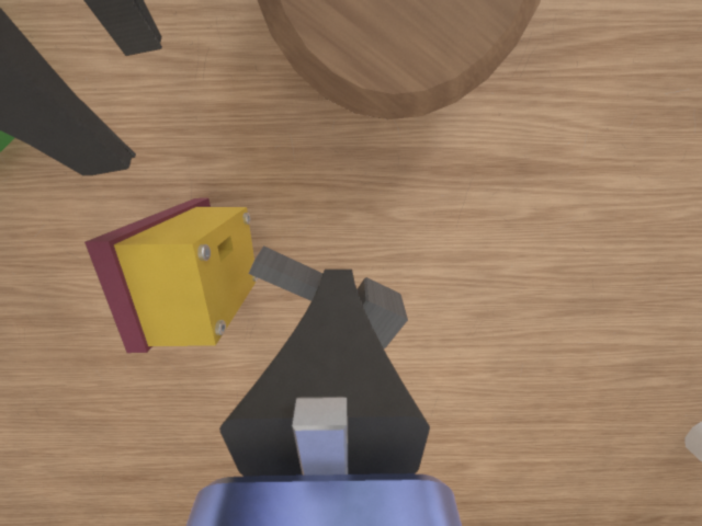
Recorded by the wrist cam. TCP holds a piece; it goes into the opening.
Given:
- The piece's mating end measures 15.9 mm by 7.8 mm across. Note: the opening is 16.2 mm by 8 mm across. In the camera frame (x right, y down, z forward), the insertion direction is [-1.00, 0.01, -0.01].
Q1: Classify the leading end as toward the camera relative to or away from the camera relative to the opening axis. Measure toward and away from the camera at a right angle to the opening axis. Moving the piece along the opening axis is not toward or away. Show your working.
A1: Leading end at [256, 259], opening at [225, 248]
Gap along the axis ≈ 15.2 mm
Pushed straight in, it lands at [223, 259]
Its miss has a component of 2.2 px toward the camera
Scale that way ≈ 0.89 px/mm
Offset = 2.2 / 0.89 = 2.5 mm
Answer: Toward
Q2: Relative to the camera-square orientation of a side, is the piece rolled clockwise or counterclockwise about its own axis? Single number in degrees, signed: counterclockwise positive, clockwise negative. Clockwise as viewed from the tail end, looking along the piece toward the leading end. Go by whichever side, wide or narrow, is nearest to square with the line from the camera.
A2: +32
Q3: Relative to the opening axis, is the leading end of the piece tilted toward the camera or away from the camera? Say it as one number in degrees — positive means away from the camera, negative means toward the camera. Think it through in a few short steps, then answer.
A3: If it were straight, the piece would be seen about 73° from end-on
It's seen about 87° from end-on
Its tail end leans 87 - 73 = 14° away from the camera, so its leading end points toward the camera
Answer: -14
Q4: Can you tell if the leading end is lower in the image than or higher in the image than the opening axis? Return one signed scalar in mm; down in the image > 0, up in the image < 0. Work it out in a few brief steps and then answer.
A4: Leading end at [256, 259], opening at [225, 248]
Gap along the axis ≈ 15.2 mm
Pushed straight in, it lands at [223, 259]
Its miss has a component of 11.1 px down in the image
Scale that way ≈ 2.1 px/mm
Offset = 11.1 / 2.1 = 5.3 mm
Answer: +5.3
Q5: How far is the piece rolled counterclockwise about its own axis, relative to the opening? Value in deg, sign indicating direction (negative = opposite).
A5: +5
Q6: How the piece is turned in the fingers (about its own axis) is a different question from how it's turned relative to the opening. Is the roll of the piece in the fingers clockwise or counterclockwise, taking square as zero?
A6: Clockwise
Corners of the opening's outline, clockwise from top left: [217, 246], [230, 235], [233, 250], [220, 262]
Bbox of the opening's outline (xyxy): [217, 235, 233, 262]
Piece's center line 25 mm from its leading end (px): [304, 280]
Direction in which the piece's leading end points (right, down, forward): [-0.88, -0.43, -0.23]
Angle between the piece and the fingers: 87°
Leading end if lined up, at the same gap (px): [257, 248]
